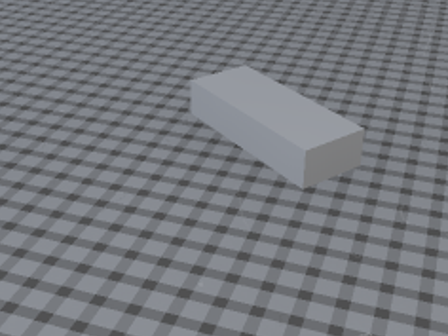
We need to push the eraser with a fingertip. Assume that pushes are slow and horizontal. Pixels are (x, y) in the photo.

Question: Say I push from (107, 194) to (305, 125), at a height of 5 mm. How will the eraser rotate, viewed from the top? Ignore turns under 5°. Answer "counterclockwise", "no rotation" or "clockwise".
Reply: counterclockwise
